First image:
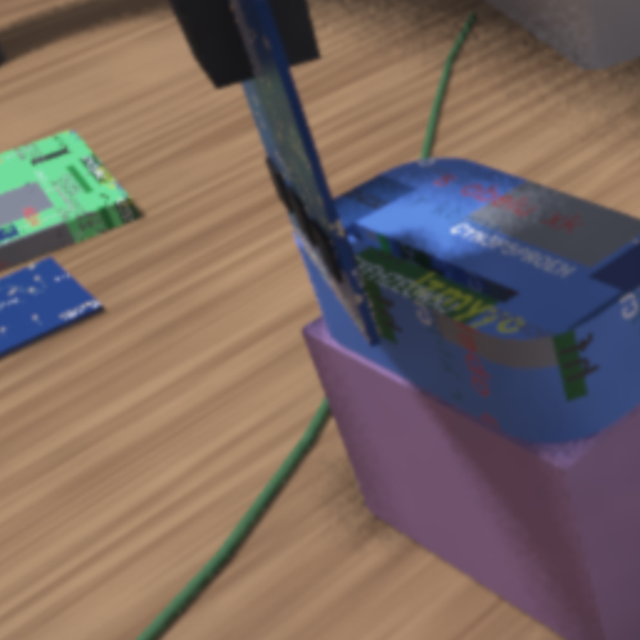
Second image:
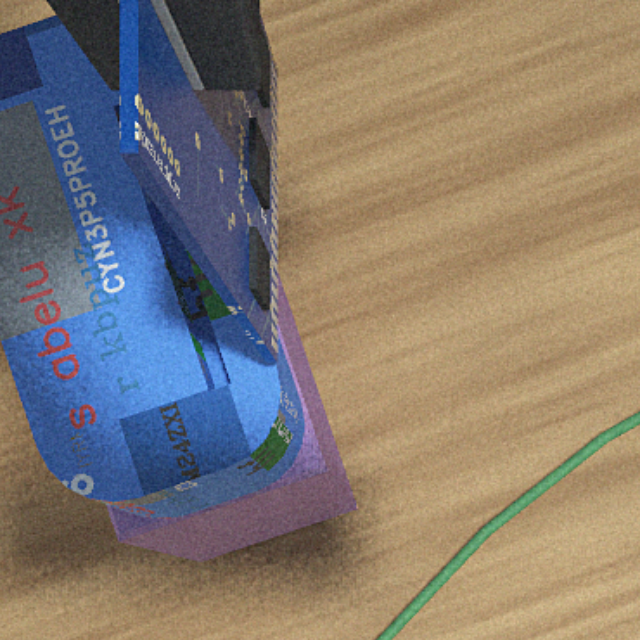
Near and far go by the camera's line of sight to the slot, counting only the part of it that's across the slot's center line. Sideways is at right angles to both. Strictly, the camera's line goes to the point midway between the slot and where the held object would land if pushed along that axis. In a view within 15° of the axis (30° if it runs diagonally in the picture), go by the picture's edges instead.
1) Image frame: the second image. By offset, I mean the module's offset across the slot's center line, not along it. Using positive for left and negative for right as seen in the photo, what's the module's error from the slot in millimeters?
-15.4 mm

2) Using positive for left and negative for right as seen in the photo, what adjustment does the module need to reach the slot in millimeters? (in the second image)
+15.4 mm

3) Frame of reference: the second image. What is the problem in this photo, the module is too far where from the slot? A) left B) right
B

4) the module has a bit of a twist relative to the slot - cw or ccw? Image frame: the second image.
cw

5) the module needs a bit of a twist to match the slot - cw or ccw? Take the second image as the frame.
ccw
